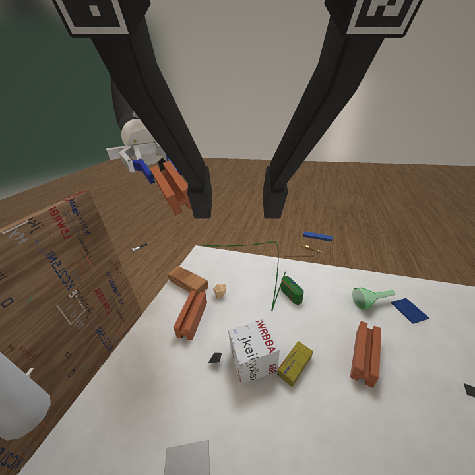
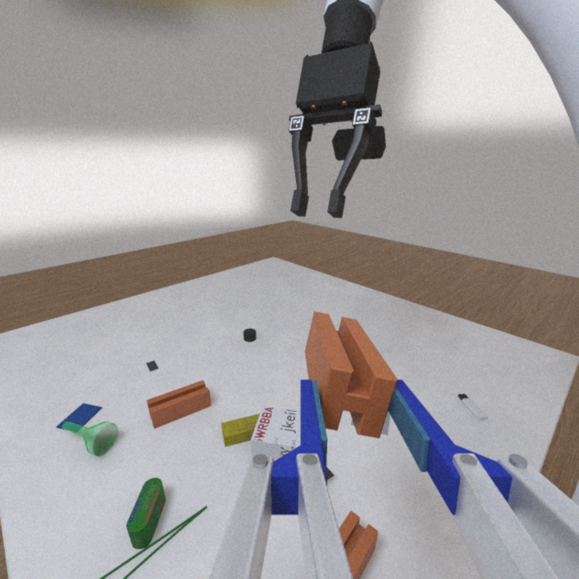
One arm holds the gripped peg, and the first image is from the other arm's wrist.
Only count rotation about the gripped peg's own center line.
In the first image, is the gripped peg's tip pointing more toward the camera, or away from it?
toward
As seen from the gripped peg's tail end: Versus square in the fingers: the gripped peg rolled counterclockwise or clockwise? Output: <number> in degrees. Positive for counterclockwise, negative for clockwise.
-11
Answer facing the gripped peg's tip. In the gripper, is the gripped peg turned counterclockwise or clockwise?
counterclockwise
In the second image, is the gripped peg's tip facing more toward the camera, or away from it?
away
